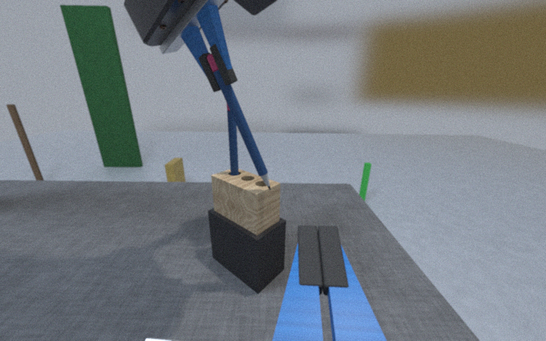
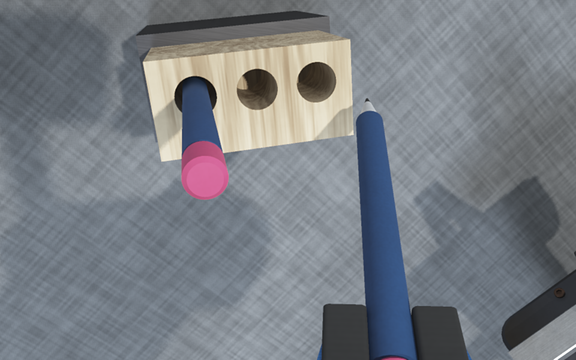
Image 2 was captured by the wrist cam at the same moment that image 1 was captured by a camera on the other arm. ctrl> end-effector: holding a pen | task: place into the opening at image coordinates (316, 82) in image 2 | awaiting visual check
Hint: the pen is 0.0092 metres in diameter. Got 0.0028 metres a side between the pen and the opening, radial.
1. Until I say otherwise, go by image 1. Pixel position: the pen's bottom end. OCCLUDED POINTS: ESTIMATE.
(270, 189)
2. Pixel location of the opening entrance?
(262, 183)
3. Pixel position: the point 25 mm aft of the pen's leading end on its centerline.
(260, 166)
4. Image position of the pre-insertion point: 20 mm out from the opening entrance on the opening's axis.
(262, 165)
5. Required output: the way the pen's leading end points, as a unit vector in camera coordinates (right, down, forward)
[0.36, 0.88, 0.32]
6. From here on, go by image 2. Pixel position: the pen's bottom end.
(367, 99)
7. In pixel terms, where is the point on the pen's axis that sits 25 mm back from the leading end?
(370, 133)
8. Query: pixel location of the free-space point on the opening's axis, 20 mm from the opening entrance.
(331, 92)
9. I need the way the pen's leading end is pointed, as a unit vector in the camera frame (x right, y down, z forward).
[0.08, -0.58, 0.81]
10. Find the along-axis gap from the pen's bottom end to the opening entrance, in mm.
2
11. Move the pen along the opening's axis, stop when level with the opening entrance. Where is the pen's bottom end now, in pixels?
(365, 98)
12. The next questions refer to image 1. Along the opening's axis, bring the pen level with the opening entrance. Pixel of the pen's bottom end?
(270, 191)
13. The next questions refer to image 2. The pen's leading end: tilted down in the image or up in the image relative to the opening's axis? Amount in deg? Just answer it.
15° up
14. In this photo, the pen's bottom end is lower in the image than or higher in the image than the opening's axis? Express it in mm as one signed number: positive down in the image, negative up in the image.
7
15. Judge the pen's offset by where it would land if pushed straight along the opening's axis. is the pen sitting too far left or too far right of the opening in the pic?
too far right
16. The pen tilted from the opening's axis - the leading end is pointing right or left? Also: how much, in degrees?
16° right
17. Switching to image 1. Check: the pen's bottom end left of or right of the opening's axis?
Right
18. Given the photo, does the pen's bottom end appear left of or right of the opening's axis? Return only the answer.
Right
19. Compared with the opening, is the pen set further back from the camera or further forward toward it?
Further forward
